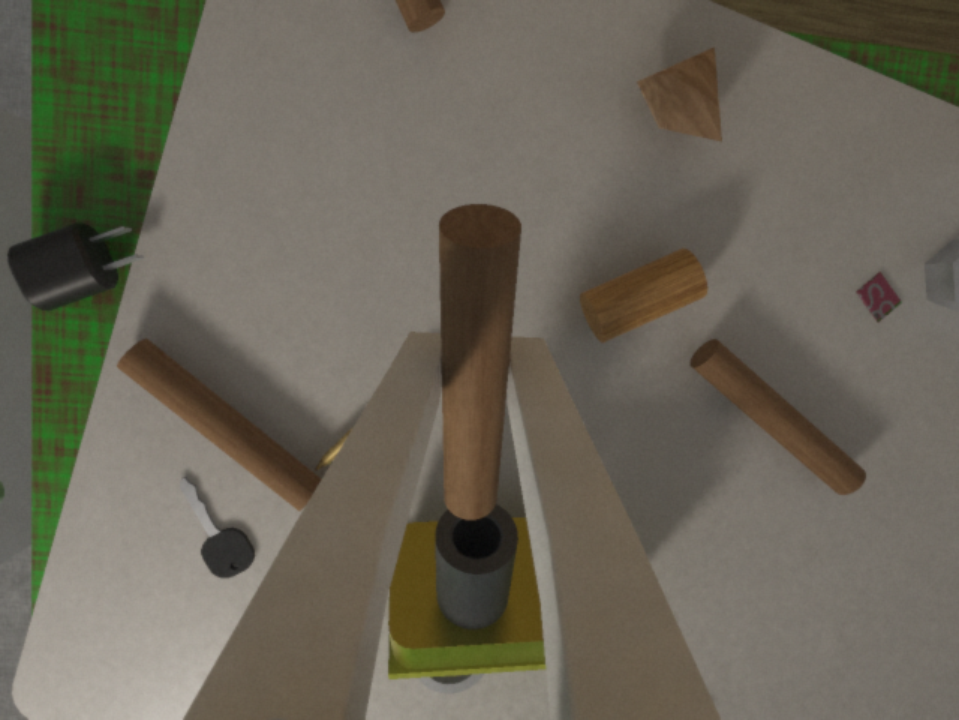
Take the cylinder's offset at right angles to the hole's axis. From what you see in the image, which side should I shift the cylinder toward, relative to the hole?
The right
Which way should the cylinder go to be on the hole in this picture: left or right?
right
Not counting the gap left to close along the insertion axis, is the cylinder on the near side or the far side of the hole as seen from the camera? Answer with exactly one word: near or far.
near
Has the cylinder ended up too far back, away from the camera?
No
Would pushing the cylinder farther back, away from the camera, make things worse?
No
